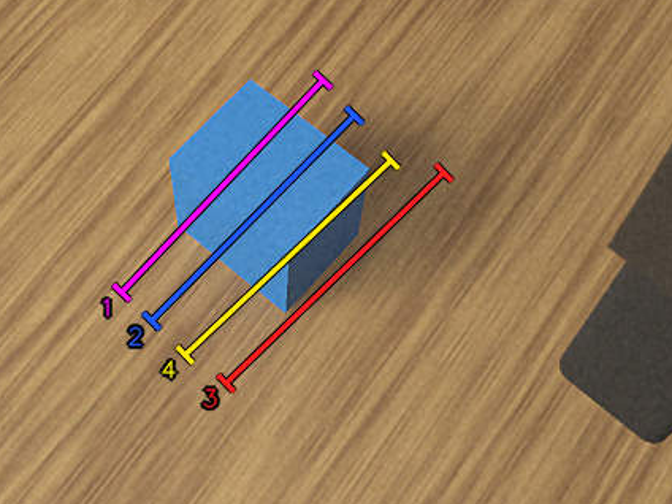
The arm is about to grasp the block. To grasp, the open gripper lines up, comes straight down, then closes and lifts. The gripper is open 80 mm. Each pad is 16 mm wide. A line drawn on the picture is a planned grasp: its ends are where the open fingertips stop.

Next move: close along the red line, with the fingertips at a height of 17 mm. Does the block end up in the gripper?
No.
